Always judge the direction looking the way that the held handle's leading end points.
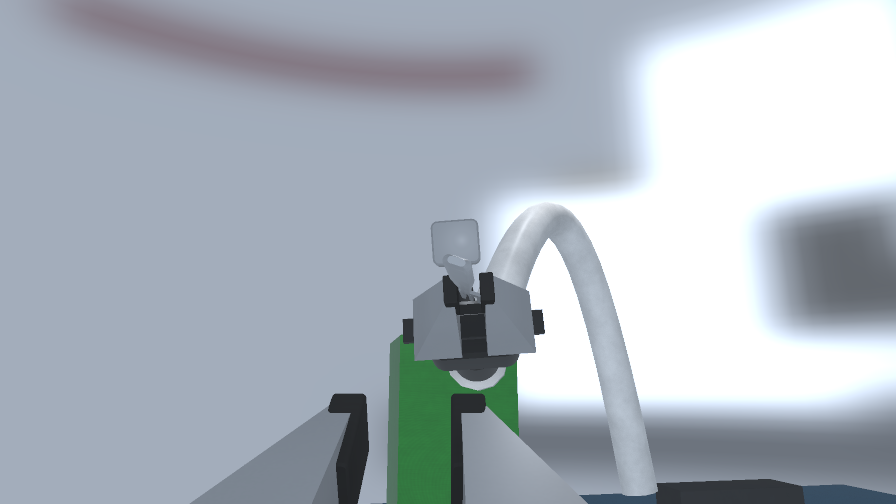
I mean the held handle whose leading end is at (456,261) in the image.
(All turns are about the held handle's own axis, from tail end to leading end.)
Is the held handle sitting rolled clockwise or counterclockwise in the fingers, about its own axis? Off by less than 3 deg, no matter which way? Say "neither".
counterclockwise

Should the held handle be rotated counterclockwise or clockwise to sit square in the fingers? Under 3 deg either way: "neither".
clockwise
